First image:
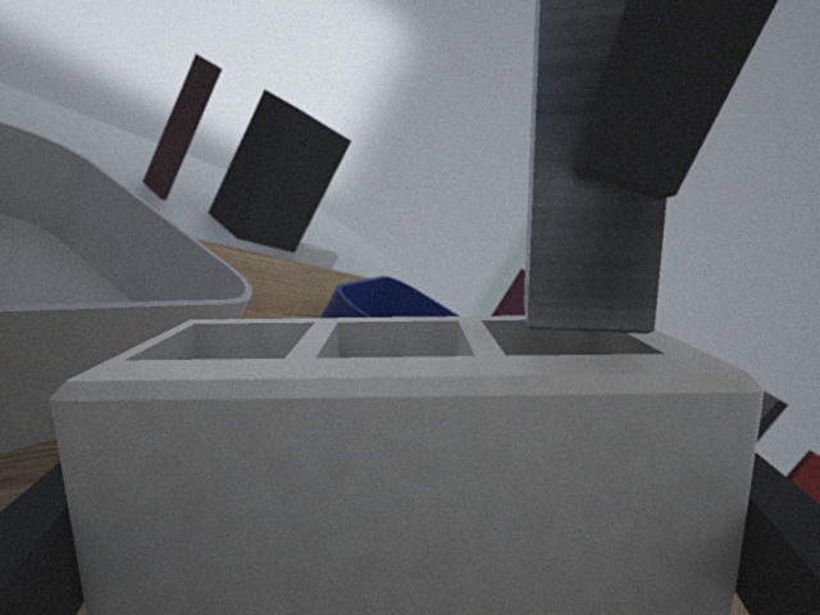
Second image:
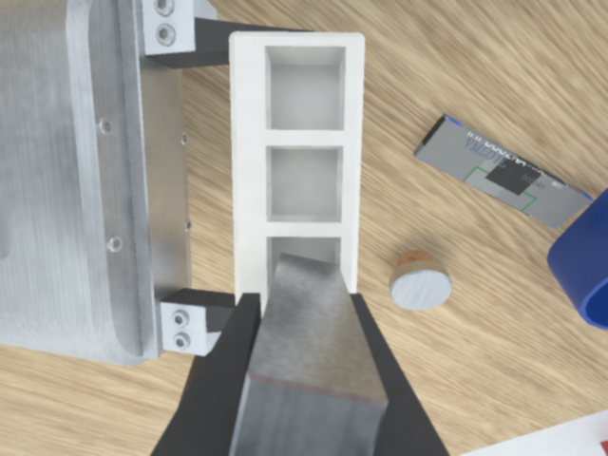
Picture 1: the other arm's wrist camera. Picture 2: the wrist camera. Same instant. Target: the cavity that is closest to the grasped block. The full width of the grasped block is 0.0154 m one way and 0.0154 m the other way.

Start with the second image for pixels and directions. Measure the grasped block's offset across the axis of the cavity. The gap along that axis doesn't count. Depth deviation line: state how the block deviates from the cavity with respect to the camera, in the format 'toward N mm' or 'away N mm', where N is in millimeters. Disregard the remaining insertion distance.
away 2.8 mm
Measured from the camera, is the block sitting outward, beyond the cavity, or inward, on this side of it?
Outward
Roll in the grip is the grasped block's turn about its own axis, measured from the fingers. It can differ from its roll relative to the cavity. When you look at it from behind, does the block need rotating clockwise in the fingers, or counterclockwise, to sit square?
counterclockwise
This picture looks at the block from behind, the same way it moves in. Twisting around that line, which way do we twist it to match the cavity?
Counterclockwise.
